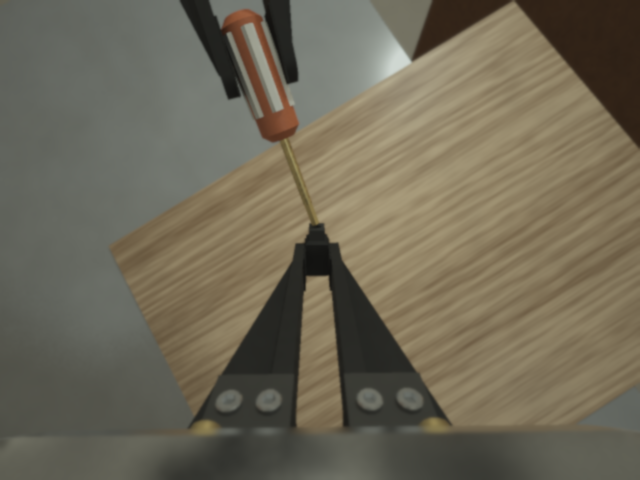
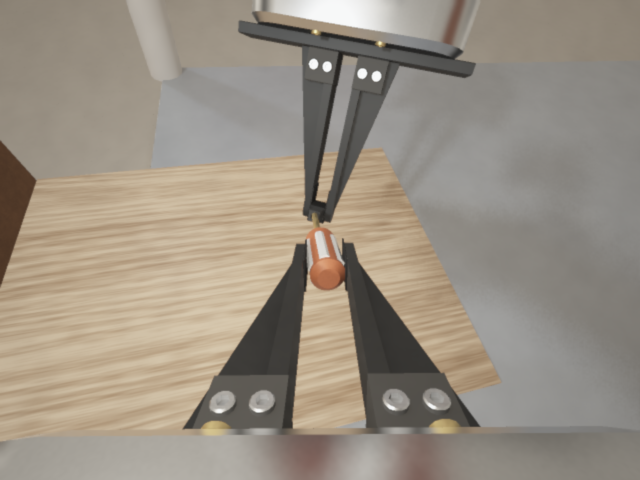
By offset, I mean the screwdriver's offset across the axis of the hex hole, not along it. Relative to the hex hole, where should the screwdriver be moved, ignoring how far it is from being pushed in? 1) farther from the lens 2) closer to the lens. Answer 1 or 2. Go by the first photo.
1
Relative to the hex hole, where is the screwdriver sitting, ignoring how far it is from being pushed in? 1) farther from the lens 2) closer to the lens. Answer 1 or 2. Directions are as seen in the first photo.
2
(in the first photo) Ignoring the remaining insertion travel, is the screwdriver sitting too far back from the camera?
No.
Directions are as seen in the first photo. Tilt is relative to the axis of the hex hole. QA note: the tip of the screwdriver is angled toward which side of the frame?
Right
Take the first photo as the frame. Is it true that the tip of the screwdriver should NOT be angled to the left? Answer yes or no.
no
